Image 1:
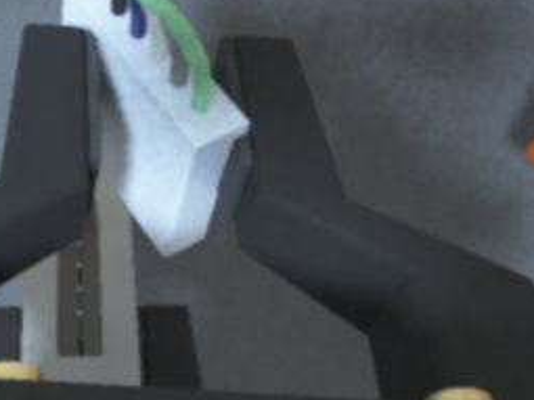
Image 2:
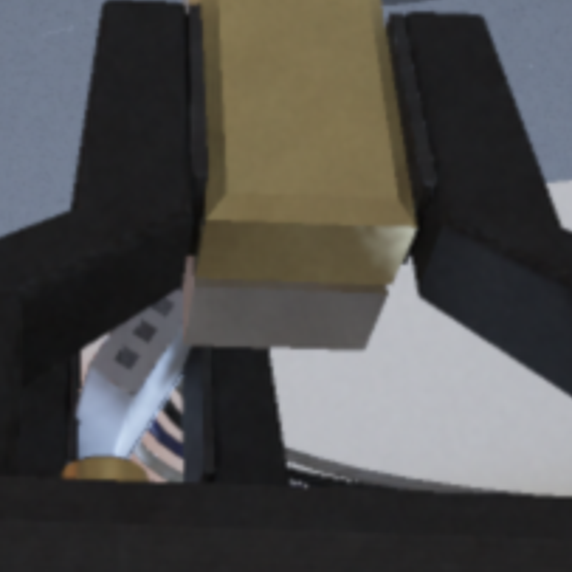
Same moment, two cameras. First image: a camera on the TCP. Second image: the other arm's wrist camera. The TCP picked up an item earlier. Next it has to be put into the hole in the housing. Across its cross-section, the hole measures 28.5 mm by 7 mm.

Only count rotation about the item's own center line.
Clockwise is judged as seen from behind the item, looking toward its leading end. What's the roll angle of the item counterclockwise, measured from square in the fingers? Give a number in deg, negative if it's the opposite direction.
31
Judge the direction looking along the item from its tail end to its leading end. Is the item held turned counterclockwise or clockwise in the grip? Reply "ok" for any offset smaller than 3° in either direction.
counterclockwise
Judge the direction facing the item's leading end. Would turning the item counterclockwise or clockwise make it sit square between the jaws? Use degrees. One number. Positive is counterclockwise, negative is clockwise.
31
